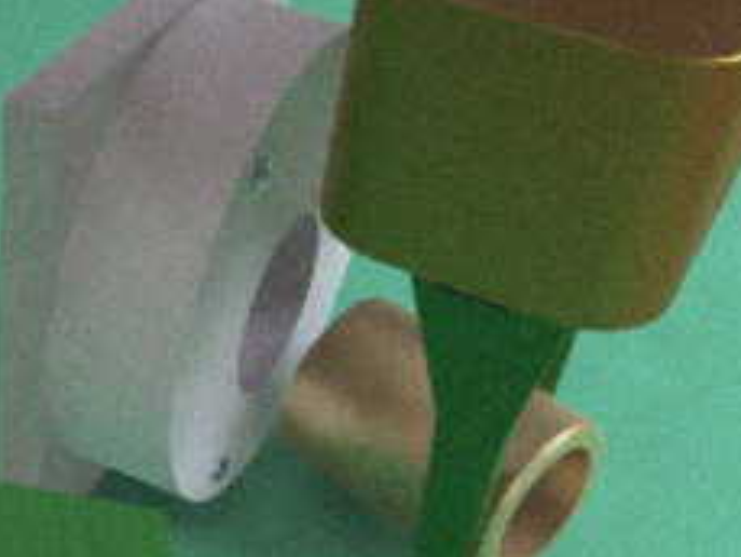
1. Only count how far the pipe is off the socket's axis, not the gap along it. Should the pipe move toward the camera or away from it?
toward

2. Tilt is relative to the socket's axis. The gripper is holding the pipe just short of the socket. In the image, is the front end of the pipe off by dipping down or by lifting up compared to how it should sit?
up

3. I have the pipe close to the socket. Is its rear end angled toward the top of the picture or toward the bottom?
Bottom

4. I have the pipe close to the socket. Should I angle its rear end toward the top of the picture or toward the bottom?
Top

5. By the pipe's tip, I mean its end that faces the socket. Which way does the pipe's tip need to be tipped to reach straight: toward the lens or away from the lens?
Toward the lens, by 16°.

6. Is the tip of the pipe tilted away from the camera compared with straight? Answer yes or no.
yes

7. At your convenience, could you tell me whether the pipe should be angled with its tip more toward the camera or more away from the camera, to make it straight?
Toward

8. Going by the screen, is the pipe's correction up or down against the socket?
The correction is up on the screen.
